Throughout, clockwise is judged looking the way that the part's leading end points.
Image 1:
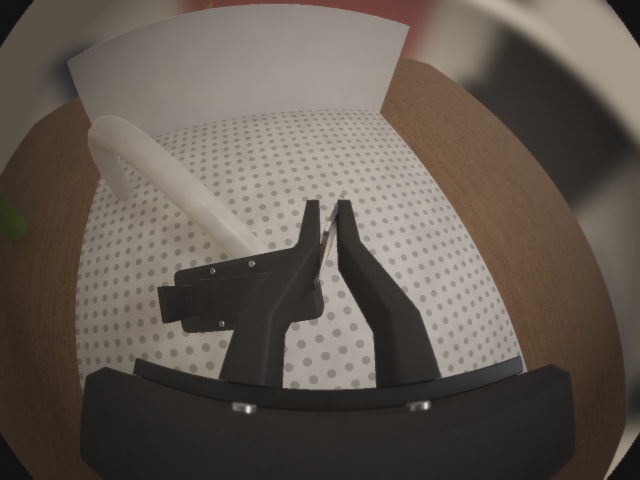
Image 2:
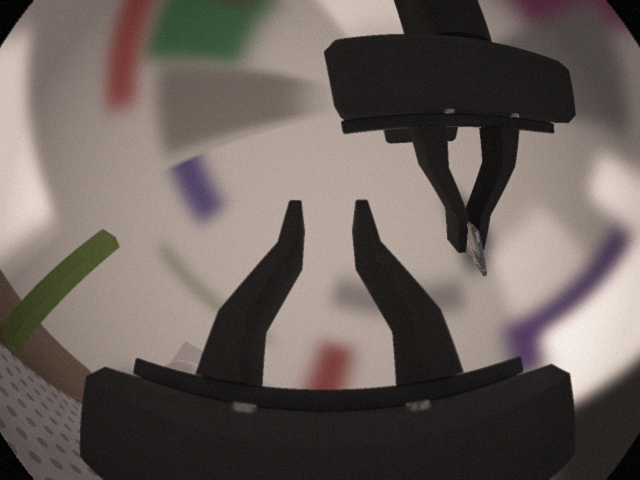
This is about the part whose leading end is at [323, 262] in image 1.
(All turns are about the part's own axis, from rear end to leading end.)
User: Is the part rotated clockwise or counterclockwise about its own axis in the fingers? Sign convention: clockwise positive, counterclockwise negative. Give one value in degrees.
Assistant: 17
